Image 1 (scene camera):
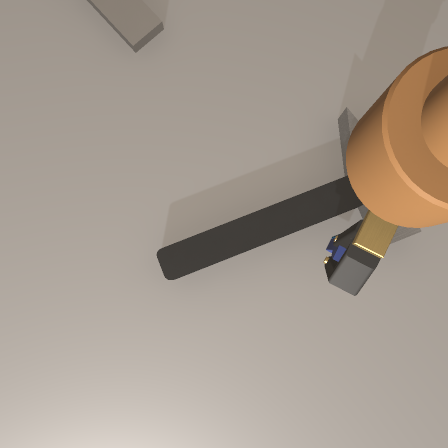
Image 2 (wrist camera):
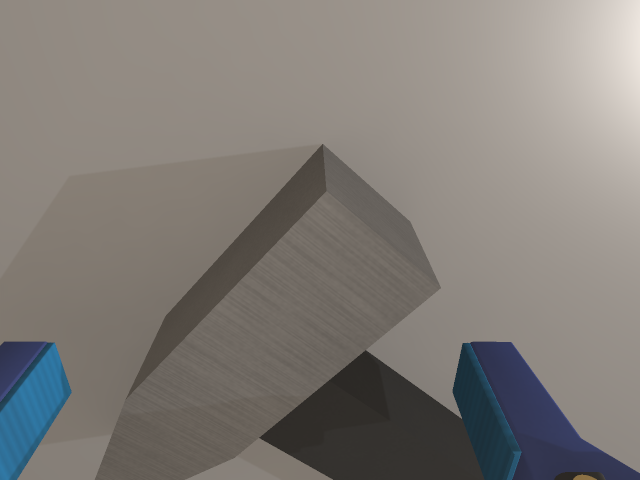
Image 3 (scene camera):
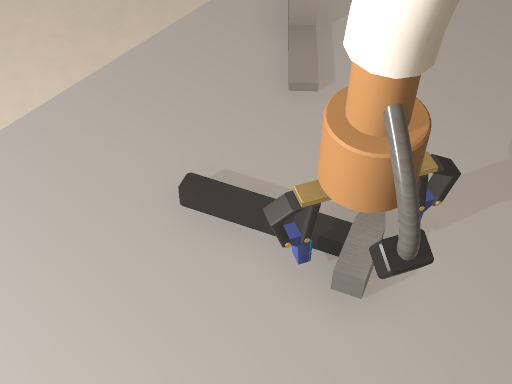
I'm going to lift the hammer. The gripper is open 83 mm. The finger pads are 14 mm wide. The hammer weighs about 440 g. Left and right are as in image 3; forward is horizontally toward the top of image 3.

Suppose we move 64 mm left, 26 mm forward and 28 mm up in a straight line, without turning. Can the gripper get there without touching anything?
No.
